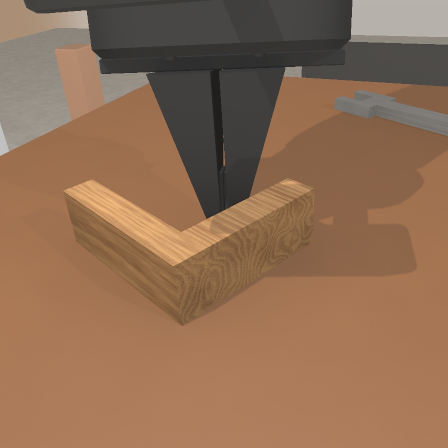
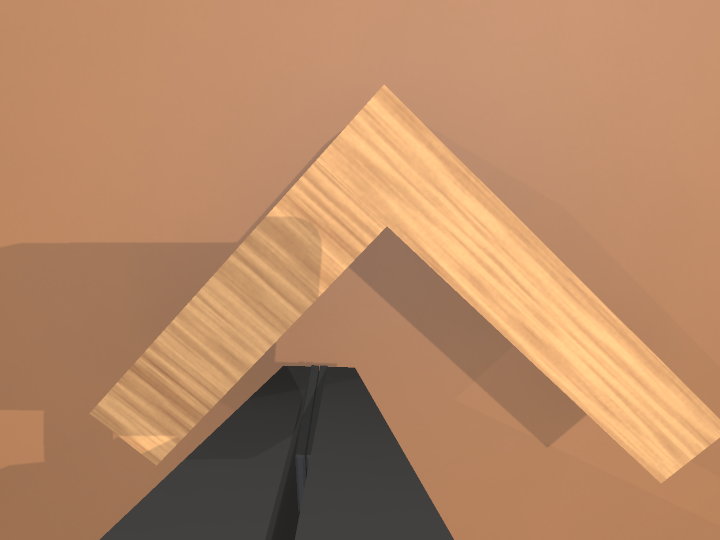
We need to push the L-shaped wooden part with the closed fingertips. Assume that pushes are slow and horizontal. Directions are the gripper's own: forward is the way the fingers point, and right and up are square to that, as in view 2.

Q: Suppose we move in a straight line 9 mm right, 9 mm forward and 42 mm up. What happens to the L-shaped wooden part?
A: It slides, and turns clockwise by about 30° (seen from above).
